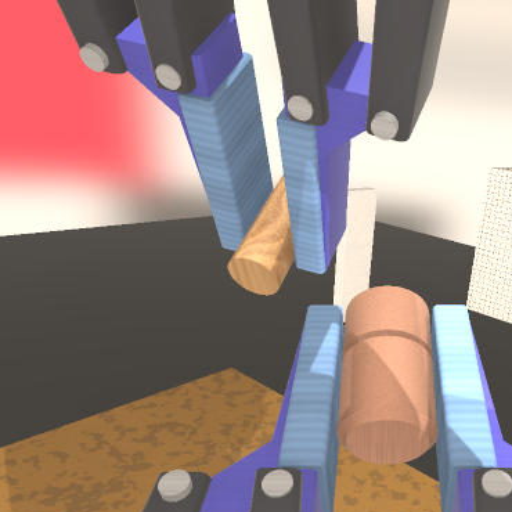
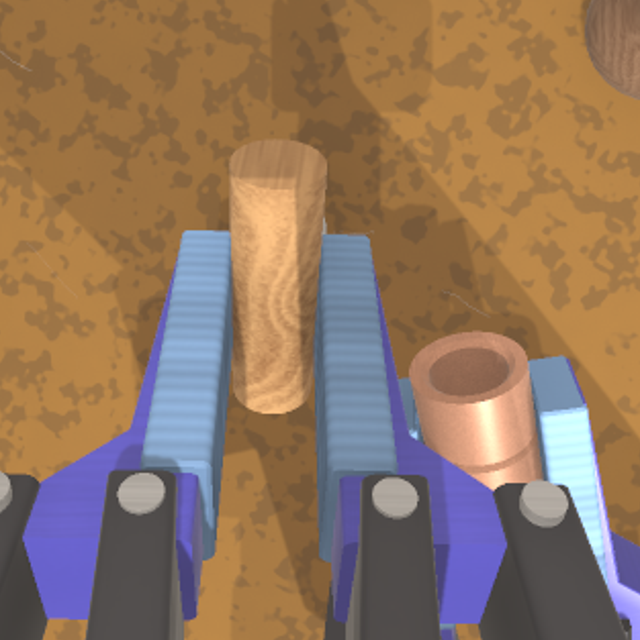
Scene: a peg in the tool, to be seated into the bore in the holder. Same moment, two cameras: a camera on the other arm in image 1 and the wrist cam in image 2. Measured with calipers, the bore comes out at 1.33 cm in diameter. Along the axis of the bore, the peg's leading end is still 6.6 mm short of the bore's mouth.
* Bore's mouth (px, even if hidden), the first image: (387, 316)
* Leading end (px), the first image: (253, 277)
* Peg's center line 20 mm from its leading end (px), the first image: (286, 218)
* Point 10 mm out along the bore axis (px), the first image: (387, 287)
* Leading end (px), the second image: (272, 384)
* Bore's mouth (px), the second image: (467, 365)
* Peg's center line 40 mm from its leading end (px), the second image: (278, 173)
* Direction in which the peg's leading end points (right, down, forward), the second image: [-0.05, 0.78, 0.63]
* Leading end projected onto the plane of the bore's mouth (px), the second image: (282, 415)
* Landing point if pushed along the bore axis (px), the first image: (248, 296)
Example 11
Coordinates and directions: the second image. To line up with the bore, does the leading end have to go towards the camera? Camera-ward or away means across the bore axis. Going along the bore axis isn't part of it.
No
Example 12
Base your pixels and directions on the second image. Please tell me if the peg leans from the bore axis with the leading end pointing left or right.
Left
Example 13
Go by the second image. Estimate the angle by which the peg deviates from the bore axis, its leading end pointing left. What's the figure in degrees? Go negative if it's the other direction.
15
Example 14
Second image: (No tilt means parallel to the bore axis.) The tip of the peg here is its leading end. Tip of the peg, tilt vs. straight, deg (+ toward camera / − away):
-11°
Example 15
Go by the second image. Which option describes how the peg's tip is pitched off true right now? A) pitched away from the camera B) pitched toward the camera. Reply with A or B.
A
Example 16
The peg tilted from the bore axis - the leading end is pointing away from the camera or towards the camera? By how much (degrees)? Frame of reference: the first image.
Away, 11°
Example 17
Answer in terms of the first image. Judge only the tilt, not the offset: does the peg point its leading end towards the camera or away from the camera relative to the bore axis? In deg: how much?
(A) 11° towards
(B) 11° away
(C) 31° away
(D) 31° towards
B
